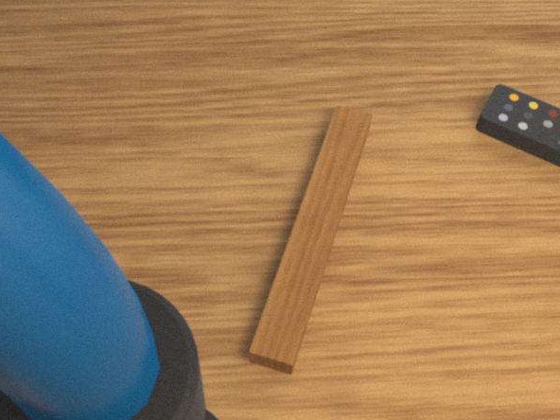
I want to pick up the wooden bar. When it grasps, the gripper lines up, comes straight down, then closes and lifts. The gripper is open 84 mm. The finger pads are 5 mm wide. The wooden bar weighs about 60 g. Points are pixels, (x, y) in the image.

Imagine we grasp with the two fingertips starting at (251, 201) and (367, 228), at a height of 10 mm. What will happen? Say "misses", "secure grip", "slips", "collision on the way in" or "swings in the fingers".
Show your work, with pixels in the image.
Way in: clear.
The fingers overlap it by 6 mm from their tips.
Width at the pads: 28 mm
Once gripped, the pads press on it head-on.
Weight: about 60 g
Center of mass: (316, 226), 7 mm horizontally from the middle of where it's gripped
The pads can hold that.
Answer: secure grip
